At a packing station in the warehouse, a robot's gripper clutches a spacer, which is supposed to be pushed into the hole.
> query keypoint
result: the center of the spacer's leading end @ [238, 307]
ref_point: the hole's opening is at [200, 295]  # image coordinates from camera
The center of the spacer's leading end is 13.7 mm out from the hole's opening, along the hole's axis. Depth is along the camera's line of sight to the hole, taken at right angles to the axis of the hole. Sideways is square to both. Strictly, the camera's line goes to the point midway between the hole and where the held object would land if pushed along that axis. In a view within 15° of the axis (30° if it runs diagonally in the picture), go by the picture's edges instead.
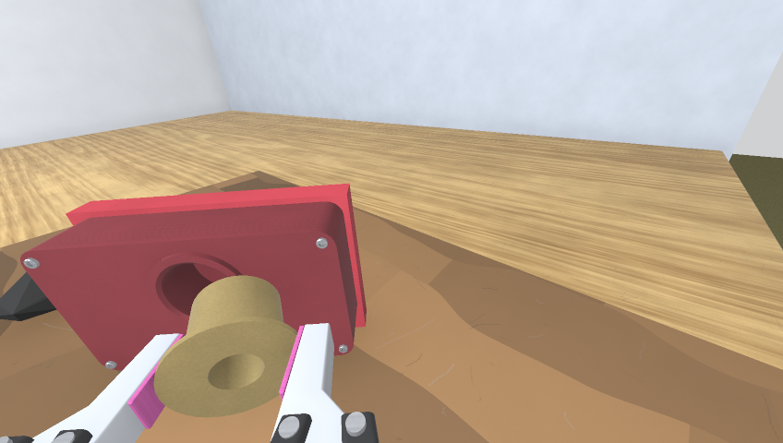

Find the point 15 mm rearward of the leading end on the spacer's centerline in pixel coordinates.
[237, 337]
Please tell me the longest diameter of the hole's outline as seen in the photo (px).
82
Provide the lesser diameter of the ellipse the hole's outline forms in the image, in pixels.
53
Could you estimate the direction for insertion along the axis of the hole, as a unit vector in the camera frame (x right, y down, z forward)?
[-0.03, -0.48, 0.88]
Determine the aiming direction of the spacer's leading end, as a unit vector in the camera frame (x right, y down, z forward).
[-0.39, -0.46, 0.80]
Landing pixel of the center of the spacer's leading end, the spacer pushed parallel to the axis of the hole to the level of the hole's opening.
[251, 284]
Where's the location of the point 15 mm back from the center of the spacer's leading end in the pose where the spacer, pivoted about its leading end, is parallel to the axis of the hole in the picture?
[220, 339]
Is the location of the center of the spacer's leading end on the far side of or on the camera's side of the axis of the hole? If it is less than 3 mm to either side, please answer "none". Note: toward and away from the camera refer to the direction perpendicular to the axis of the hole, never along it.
camera's side
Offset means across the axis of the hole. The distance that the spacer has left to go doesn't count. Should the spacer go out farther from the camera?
Yes
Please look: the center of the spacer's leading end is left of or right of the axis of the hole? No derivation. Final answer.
right
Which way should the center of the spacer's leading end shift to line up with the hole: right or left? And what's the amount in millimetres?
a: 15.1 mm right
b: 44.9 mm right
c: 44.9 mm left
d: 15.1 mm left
d
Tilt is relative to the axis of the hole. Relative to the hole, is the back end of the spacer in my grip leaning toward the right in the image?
Yes
